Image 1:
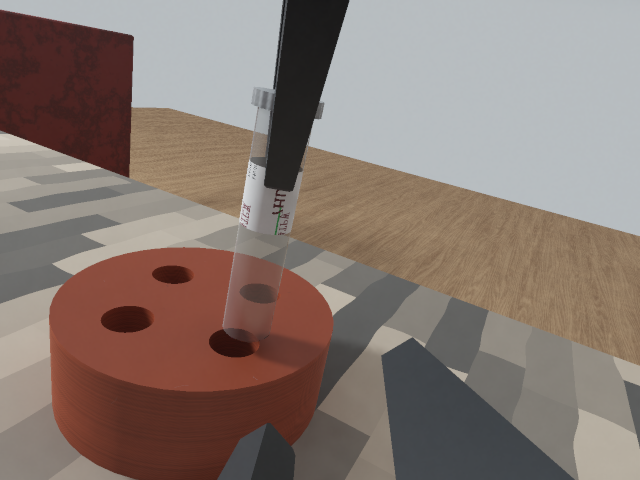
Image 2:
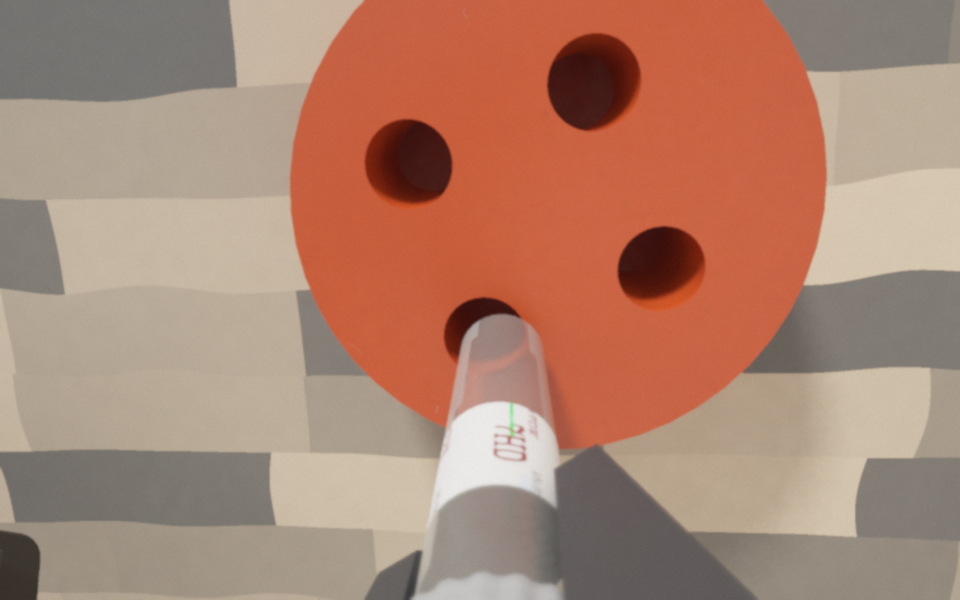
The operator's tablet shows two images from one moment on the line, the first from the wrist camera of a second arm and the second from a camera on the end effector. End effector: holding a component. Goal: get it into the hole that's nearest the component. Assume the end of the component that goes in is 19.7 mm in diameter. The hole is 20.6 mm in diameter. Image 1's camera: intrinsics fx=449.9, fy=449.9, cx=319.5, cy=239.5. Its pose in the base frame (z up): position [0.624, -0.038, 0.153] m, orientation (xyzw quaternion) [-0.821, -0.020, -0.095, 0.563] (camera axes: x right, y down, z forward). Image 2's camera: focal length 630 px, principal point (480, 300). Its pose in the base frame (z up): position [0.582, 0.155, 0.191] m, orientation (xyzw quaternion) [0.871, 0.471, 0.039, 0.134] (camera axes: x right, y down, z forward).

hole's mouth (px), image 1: (234, 342)
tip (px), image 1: (246, 329)
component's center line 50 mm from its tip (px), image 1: (267, 216)
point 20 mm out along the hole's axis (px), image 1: (240, 299)
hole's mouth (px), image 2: (484, 337)
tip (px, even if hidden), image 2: (501, 351)
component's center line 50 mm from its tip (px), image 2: (499, 465)
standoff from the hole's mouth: 0.005 m
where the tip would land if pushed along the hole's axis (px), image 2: (502, 344)
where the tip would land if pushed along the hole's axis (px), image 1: (244, 339)
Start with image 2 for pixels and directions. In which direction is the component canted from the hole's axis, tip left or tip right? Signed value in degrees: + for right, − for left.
-1
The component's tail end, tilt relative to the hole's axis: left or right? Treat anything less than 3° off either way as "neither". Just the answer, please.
neither
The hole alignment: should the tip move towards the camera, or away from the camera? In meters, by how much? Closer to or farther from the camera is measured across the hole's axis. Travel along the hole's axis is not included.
towards, 0.002 m
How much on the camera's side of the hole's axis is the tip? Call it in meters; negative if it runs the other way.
-0.002
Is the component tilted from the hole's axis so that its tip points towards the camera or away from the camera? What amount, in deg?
towards, 1°
